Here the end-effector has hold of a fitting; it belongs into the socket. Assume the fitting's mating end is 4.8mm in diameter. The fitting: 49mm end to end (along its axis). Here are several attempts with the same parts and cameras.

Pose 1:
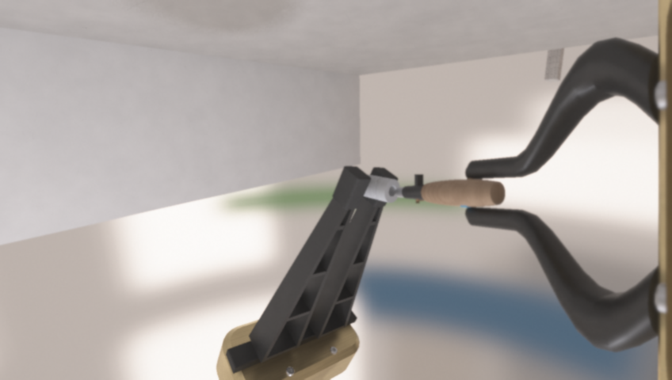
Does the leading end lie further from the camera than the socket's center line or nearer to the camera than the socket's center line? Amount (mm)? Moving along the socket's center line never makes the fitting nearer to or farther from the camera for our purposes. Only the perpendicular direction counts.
Further, 1.1 mm
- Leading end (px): [398, 192]

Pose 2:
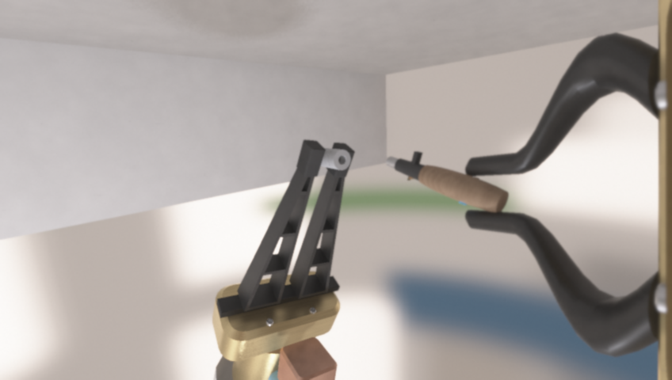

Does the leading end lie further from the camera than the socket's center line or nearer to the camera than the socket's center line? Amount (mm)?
Nearer, 1.7 mm
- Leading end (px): [389, 161]
